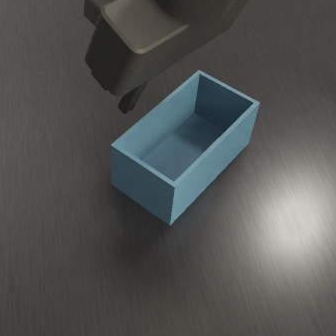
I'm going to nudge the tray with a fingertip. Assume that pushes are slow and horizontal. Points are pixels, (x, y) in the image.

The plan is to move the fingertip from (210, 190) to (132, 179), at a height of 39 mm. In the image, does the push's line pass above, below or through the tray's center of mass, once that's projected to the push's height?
Below it

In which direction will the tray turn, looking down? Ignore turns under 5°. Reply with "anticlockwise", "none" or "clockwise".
clockwise
